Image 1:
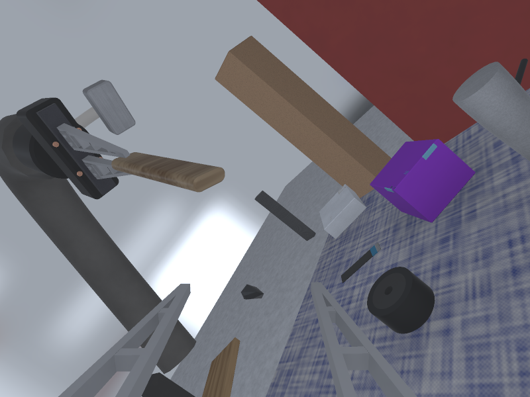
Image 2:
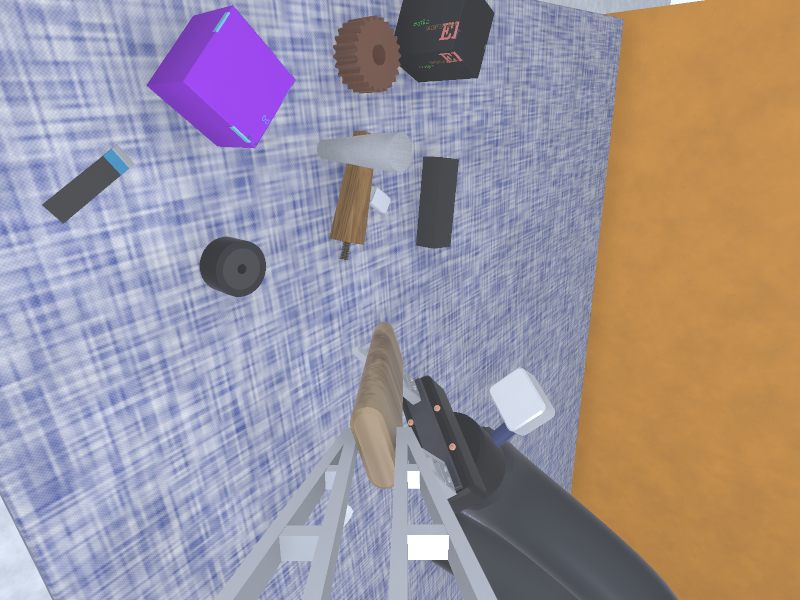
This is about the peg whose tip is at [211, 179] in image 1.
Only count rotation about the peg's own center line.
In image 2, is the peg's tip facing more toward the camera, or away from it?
away
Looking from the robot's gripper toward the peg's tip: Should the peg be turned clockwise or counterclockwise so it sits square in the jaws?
clockwise
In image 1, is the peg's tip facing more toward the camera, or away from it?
toward
